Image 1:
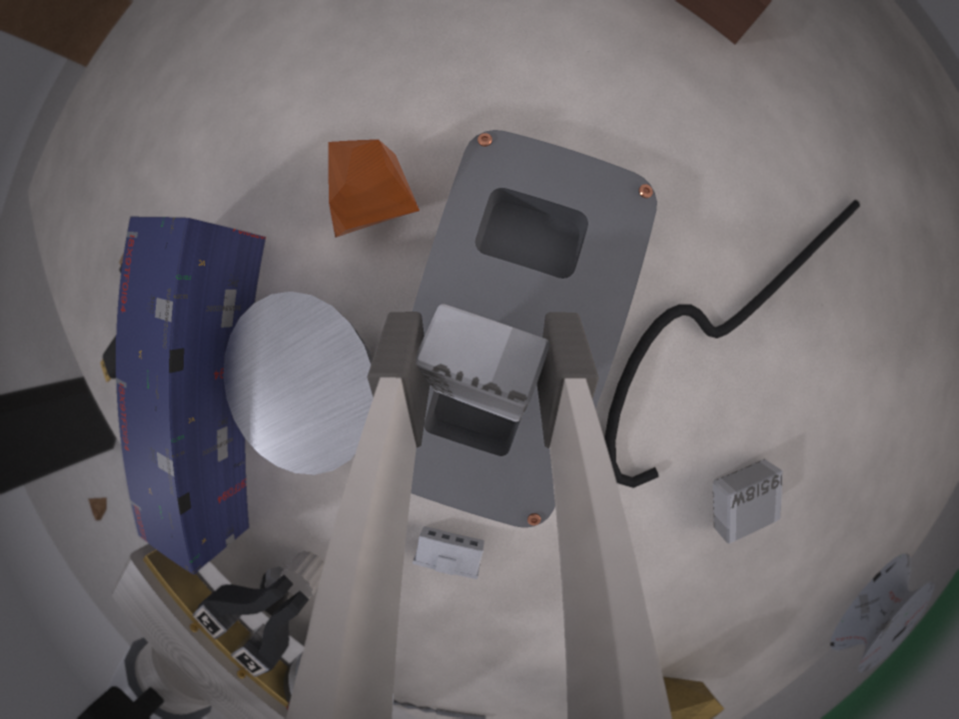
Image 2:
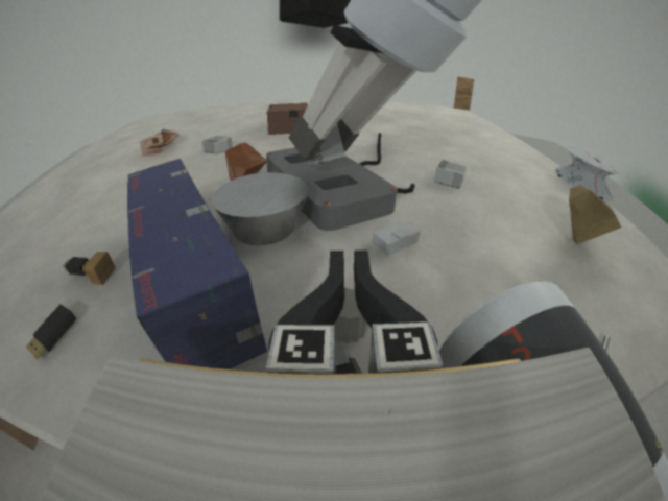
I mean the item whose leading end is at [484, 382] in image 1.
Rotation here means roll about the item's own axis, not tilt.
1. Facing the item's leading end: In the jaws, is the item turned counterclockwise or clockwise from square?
counterclockwise
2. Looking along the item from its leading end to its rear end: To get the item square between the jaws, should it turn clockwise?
yes
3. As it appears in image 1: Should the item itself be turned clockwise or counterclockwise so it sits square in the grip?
counterclockwise
